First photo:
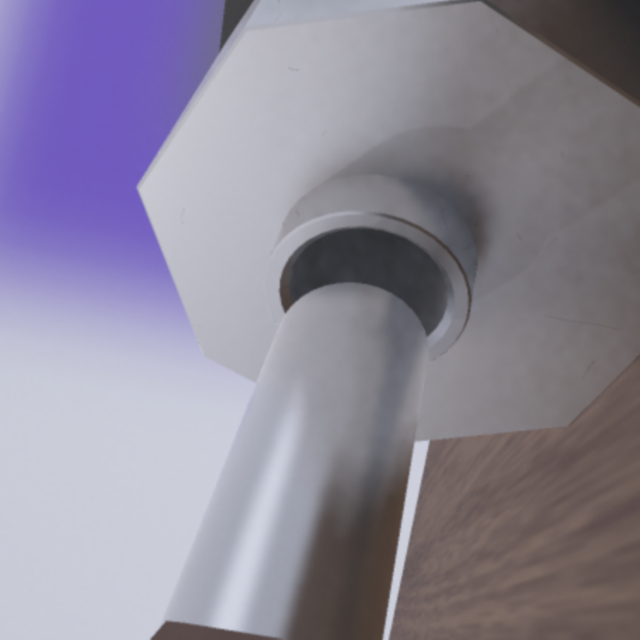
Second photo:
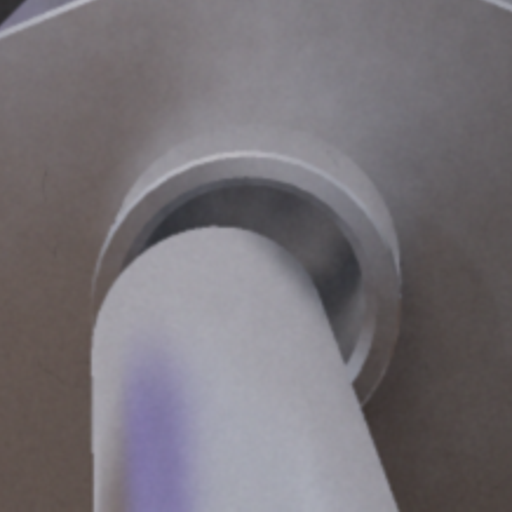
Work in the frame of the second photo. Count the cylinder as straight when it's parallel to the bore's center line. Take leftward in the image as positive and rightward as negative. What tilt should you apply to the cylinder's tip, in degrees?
-10°
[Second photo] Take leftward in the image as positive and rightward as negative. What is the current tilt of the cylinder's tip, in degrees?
10°
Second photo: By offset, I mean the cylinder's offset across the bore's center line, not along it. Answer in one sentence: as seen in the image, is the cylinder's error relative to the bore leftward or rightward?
Its error is leftward.
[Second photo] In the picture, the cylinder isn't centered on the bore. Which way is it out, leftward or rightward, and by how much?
Leftward, 2.8 mm
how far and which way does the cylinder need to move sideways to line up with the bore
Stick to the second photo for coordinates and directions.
2.8 mm right
